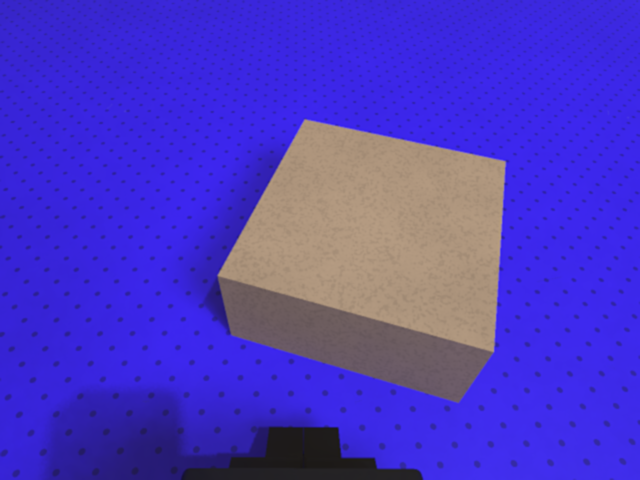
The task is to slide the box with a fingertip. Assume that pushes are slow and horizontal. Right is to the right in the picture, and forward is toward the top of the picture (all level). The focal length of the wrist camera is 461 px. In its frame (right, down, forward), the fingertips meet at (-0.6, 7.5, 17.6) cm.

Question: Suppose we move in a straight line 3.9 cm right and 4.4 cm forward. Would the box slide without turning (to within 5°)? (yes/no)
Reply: no

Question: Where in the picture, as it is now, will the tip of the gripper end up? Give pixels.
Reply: (393, 333)

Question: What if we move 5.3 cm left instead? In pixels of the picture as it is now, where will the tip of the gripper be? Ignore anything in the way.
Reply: (162, 434)

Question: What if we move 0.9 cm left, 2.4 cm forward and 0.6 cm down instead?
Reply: (284, 381)

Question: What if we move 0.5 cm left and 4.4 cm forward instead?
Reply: (293, 332)

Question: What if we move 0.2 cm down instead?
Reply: (303, 437)
